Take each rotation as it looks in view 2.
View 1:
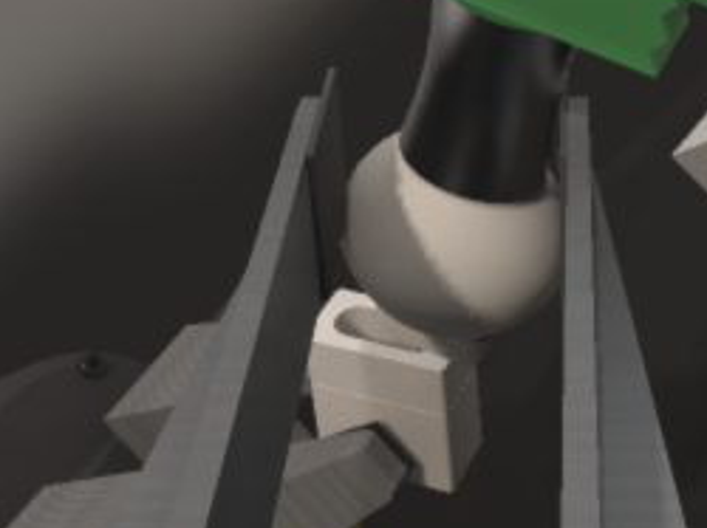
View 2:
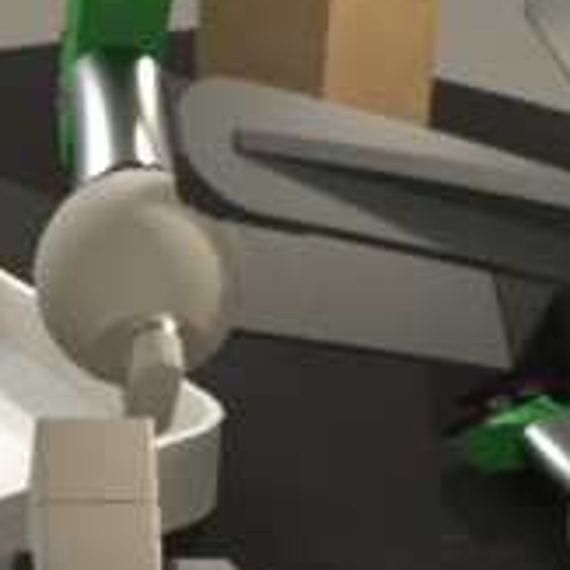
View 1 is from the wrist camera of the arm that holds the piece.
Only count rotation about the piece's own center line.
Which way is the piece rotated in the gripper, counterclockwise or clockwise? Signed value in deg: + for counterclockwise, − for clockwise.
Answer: +20
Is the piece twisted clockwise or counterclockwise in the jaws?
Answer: counterclockwise
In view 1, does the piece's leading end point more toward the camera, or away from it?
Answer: away
